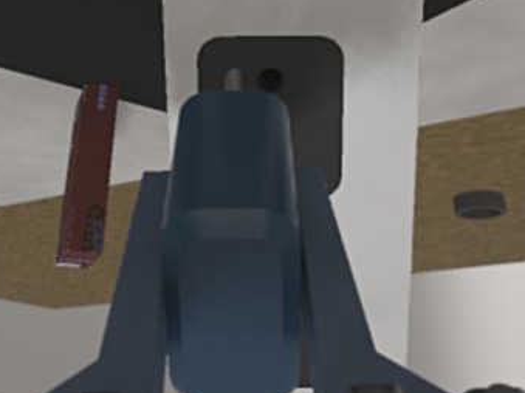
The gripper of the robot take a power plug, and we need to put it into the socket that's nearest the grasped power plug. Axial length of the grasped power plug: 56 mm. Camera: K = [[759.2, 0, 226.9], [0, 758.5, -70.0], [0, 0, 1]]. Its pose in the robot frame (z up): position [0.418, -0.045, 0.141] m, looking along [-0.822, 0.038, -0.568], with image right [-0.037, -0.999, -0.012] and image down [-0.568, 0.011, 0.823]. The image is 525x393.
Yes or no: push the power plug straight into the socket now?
No. Tilt the power plug's tail end 5° nearer to the camera, pivoting on its tip. Move the power plug 7.6 mm to the right and 4.0 mm further from the camera. Then guide it straight in.
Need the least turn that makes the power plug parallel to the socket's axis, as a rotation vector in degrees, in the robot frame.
[0, 5, 0]
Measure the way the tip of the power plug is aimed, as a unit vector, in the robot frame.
[-0.58, 0.01, -0.81]
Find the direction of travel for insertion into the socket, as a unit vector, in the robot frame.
[-0.66, 0.00, -0.75]
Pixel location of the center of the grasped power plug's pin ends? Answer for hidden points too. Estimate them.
(236, 114)
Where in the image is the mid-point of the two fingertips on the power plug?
(232, 201)
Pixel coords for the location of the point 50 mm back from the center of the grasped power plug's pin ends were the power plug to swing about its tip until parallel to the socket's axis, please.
(229, 270)
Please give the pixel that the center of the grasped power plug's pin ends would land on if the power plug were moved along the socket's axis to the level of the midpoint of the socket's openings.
(237, 103)
